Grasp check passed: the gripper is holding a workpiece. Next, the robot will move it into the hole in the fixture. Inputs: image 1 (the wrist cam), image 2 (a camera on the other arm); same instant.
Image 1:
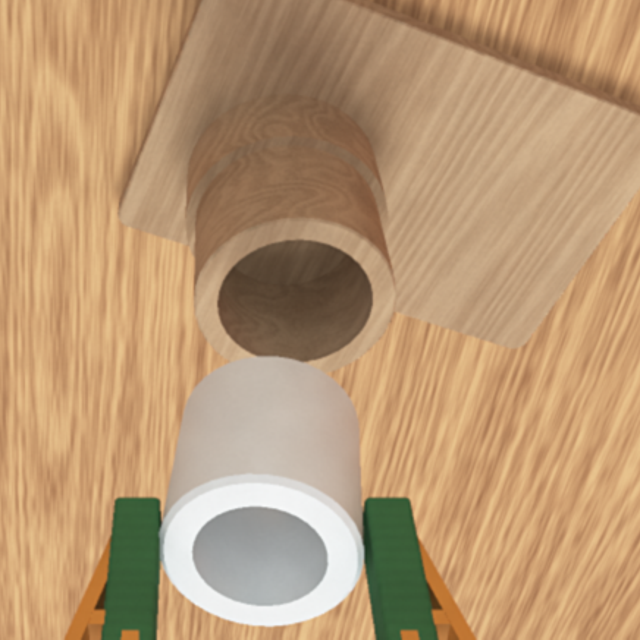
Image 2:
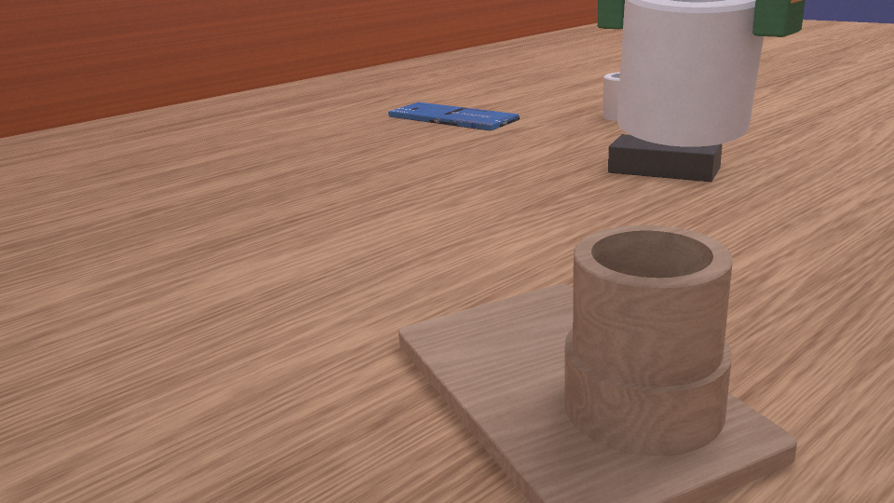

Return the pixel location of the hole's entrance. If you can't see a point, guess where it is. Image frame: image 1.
[295, 303]
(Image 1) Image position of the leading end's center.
[270, 429]
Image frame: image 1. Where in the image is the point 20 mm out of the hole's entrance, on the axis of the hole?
[302, 376]
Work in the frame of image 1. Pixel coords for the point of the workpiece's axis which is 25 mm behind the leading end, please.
[260, 543]
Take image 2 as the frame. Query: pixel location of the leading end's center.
[681, 121]
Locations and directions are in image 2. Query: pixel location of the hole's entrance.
[651, 252]
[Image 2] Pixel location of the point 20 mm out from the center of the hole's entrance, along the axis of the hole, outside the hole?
[655, 173]
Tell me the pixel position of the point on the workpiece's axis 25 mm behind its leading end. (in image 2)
[694, 4]
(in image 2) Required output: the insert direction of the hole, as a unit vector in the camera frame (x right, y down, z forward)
[0.06, 0.92, 0.39]
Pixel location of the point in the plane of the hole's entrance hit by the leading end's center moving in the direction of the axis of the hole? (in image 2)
[672, 259]
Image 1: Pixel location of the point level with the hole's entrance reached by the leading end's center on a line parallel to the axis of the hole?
[261, 300]
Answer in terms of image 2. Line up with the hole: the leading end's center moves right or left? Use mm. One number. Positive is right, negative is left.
-5.1
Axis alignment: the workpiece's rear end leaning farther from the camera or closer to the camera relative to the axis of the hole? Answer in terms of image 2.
Closer
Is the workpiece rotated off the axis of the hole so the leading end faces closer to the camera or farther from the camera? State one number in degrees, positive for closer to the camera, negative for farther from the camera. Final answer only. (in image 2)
-7.9
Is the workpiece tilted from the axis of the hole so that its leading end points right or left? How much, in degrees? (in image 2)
Left, 2.3°
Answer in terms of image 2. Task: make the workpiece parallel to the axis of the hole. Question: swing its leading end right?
Yes
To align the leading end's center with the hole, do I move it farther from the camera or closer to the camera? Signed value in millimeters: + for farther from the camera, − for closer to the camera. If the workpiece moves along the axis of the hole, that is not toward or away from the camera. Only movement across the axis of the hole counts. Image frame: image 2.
3.5
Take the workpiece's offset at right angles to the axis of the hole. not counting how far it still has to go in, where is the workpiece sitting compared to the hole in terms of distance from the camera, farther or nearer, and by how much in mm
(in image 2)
nearer, 3.5 mm
